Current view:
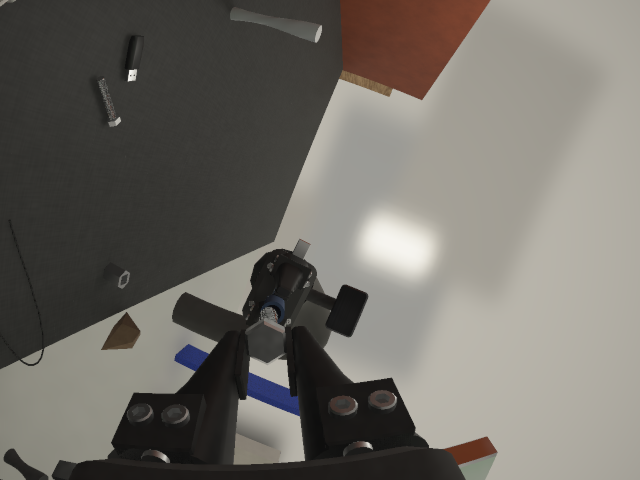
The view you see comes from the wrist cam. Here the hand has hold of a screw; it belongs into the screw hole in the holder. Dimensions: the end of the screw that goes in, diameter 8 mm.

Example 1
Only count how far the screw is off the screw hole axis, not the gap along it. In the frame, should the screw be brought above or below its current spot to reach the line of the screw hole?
Below
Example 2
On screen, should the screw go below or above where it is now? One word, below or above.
below
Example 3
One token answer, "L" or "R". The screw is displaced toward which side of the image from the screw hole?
L
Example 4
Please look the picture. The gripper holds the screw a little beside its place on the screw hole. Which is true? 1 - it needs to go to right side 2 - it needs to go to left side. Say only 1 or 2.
1
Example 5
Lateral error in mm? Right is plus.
-1 mm
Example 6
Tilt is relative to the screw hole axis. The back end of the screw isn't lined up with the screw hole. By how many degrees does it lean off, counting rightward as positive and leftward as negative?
+2°
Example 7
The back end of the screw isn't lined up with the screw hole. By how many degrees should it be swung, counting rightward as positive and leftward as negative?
-2°
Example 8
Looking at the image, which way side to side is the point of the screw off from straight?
Left
